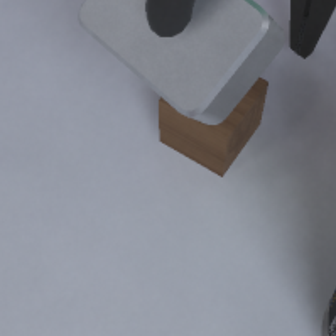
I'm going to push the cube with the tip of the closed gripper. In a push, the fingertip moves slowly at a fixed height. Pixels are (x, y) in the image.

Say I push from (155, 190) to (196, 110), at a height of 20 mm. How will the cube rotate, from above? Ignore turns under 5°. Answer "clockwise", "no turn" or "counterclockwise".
clockwise
